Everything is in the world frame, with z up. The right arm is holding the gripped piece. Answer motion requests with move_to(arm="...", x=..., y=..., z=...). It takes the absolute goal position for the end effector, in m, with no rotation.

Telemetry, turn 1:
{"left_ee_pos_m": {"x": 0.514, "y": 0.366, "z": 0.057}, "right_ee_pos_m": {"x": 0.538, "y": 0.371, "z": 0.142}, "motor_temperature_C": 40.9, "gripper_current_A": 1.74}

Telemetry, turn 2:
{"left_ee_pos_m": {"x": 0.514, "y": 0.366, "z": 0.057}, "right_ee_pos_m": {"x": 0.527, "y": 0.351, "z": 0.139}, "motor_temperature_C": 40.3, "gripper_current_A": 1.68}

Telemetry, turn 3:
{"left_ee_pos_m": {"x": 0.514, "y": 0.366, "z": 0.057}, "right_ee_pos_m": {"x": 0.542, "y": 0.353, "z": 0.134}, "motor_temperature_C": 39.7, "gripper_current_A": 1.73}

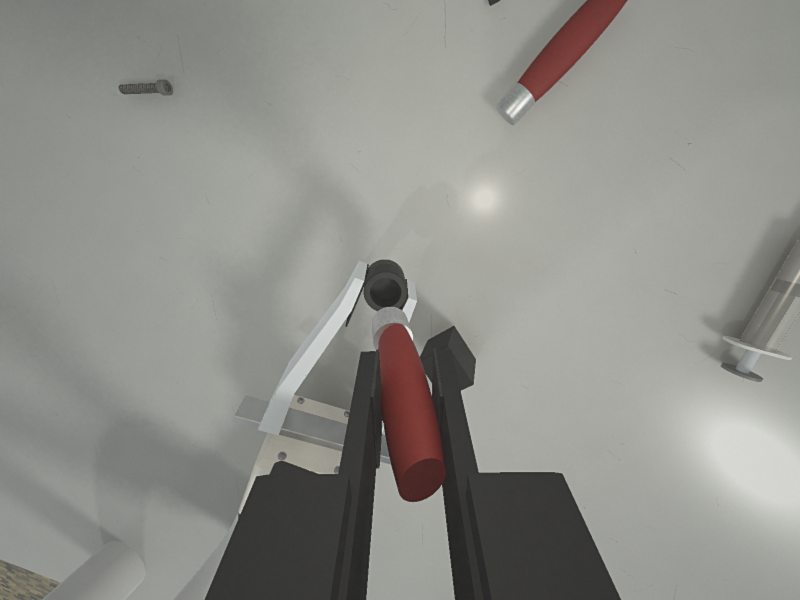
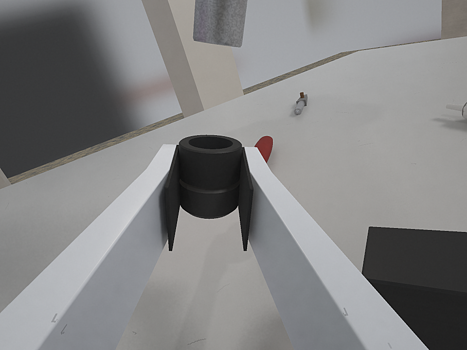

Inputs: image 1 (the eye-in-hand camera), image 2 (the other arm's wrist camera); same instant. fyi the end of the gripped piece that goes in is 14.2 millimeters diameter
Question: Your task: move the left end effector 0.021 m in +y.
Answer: move_to(arm="left", x=0.514, y=0.387, z=0.057)
